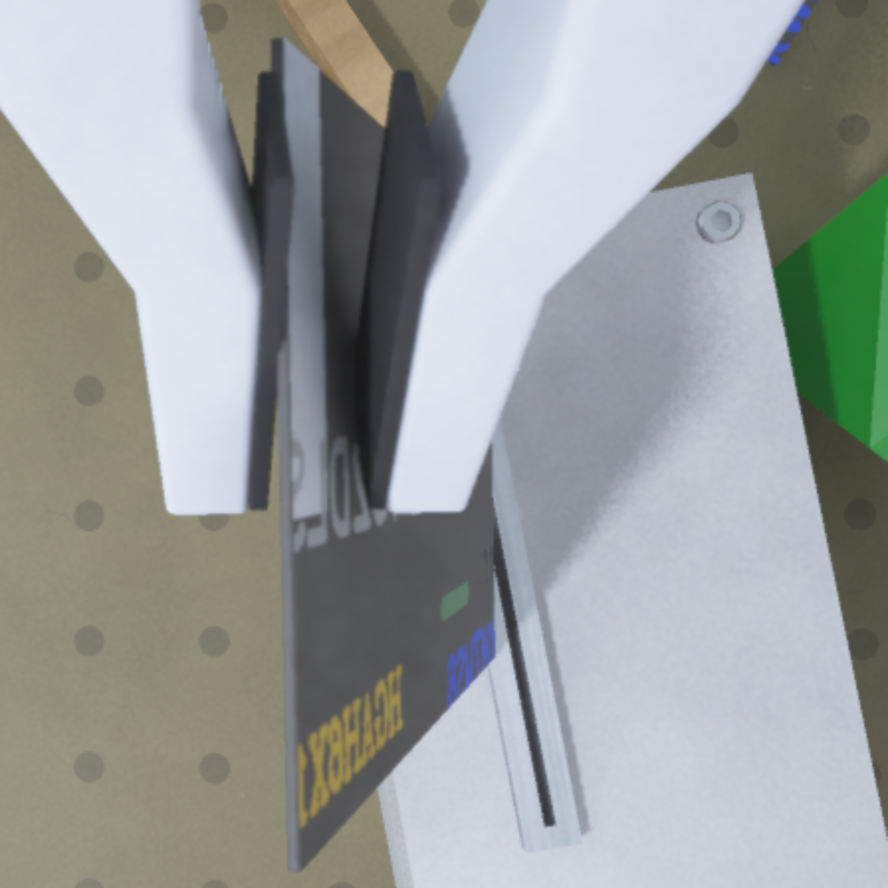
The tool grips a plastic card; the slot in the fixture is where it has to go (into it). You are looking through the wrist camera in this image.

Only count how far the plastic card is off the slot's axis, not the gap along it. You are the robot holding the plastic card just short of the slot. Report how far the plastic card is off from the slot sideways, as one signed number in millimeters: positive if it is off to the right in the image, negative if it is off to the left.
-2.6 mm

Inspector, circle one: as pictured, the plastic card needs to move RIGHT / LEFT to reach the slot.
Right

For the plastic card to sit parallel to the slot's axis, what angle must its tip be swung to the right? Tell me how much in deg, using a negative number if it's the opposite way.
-18.3

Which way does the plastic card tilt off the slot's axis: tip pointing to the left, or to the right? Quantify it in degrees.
18.3 degrees right

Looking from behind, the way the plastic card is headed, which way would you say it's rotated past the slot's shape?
Clockwise.

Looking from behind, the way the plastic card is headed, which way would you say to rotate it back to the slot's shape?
Counterclockwise.

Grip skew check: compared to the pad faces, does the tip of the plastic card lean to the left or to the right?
Right

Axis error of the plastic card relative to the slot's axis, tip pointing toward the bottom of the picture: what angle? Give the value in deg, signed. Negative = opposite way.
-3.6

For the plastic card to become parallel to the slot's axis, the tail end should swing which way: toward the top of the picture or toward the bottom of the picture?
Up

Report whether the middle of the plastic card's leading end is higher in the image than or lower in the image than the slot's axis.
Higher

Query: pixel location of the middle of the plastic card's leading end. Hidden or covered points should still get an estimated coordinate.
(488, 440)

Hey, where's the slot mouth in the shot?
(508, 609)

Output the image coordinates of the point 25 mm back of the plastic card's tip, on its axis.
(452, 443)

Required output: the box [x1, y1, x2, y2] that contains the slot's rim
[462, 400, 555, 820]

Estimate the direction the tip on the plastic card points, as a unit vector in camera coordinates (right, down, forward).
[0.37, -0.04, 0.93]

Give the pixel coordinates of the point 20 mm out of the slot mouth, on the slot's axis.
(542, 622)

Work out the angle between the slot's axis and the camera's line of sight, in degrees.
11.2

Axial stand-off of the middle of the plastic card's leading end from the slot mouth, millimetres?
Hard to tell when looking along the axis: probably 0 to 5 mm. A side view would settle it.

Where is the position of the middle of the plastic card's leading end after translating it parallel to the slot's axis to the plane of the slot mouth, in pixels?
(486, 441)
